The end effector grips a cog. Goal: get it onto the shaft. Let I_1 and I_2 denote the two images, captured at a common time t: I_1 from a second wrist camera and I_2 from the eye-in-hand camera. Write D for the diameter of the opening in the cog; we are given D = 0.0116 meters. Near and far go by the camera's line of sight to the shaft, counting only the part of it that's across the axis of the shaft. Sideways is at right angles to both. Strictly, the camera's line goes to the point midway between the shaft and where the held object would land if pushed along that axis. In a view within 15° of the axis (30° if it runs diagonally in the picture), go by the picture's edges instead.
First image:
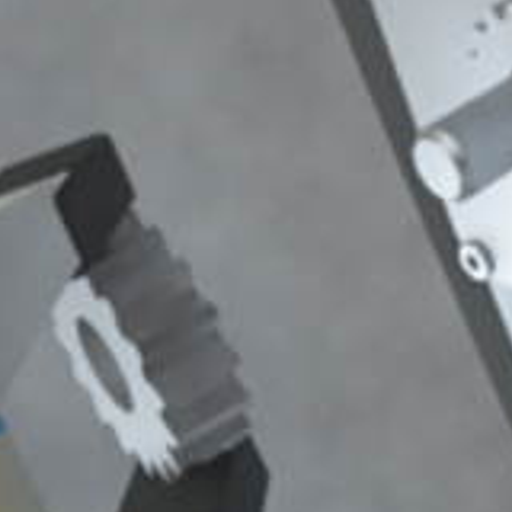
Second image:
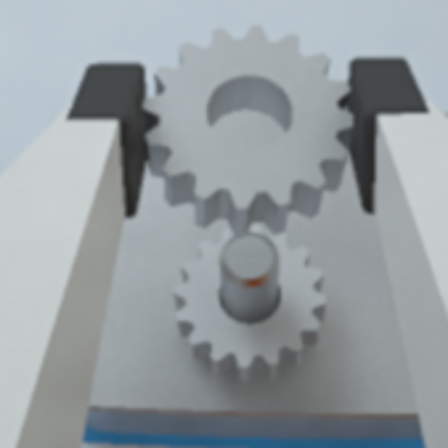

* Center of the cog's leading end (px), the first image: (176, 326)
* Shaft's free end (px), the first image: (436, 169)
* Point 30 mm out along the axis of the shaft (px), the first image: (236, 292)
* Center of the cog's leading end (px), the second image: (247, 145)
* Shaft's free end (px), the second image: (249, 257)
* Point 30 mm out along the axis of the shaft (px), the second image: (247, 177)
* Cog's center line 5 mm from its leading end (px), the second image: (248, 128)
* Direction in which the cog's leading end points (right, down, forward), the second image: [0.00, 0.54, 0.84]
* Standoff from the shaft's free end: 0.038 m
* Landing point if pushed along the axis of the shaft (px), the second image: (249, 251)
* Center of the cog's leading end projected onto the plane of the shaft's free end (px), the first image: (431, 169)
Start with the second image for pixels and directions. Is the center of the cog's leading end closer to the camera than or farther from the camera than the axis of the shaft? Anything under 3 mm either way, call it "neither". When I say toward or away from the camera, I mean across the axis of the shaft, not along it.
neither
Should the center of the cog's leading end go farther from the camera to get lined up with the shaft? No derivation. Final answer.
No
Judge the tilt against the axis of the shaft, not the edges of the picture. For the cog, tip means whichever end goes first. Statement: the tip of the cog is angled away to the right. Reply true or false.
false
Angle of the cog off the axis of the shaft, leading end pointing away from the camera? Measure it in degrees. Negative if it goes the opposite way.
0
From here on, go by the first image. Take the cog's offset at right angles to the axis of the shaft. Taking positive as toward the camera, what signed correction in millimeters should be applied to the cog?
+1 mm
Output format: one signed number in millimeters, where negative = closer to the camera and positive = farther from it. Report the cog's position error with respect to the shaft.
1
